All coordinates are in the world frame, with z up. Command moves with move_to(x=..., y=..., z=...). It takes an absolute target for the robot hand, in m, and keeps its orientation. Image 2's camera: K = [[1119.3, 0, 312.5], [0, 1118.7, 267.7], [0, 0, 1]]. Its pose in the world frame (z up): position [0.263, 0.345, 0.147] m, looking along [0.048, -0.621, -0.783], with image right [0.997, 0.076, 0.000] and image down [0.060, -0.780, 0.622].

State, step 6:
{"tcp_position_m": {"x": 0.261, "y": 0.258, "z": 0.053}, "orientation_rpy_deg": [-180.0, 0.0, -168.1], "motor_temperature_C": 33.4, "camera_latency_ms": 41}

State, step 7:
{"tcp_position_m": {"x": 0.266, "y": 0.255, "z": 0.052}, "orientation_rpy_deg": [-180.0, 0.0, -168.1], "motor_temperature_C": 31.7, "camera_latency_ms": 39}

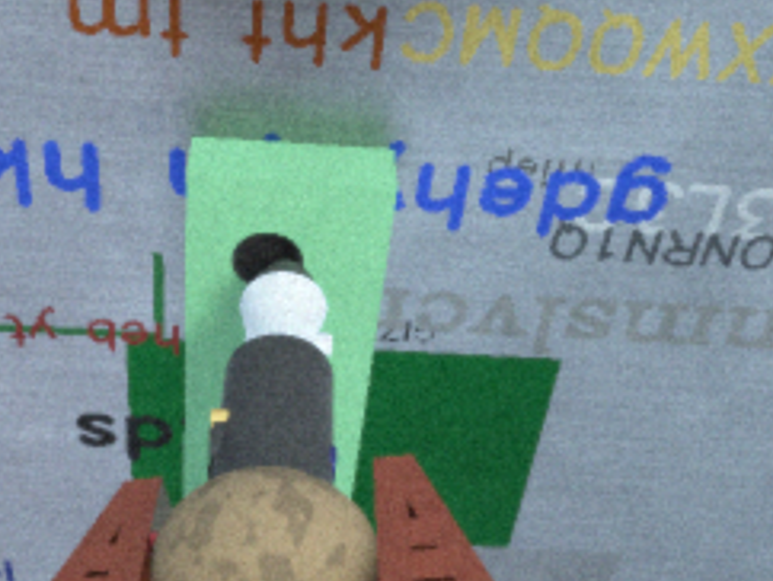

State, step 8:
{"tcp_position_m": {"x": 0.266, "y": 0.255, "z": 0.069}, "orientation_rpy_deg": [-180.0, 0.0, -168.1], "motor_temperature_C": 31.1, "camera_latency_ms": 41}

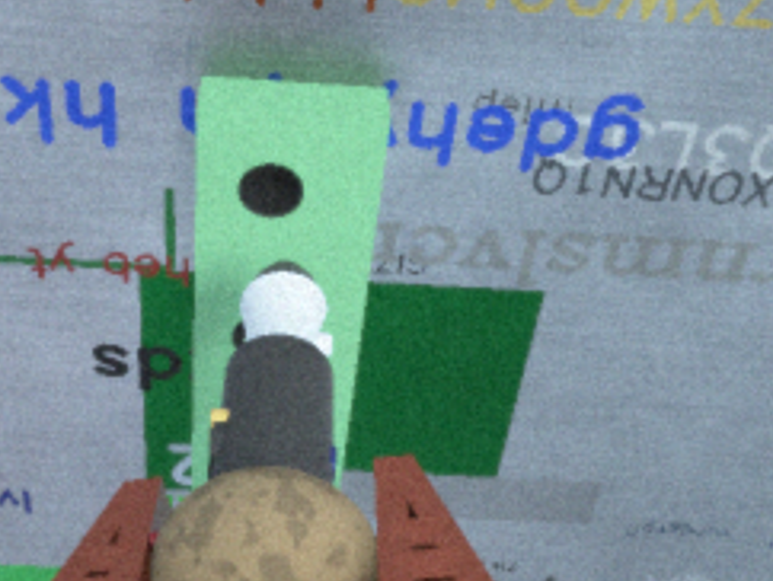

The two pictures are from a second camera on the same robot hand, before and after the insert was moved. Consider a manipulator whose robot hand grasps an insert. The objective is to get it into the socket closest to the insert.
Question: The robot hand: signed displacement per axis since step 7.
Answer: {"x": 0.000, "y": 0.000, "z": 0.017}
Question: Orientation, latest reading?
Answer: [-180.0, 0.0, -168.1]
